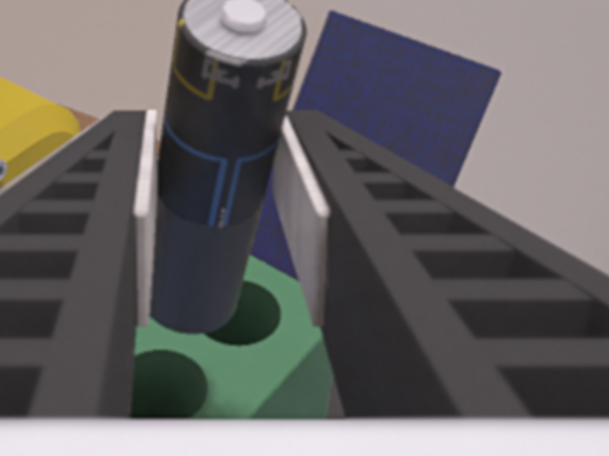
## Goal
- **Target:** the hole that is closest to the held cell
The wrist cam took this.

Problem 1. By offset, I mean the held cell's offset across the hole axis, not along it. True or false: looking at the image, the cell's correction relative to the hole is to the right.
False
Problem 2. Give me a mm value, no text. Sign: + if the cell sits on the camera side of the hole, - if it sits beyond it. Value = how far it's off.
-1
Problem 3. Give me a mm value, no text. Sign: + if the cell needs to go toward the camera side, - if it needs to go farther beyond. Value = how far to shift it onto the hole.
1
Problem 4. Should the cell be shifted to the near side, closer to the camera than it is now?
Yes
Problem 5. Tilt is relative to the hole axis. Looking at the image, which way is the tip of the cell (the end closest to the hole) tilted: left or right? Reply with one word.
left
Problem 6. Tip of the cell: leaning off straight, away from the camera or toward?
Away
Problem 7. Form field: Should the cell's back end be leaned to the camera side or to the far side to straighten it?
The back end should be leaned 7° to the far side.
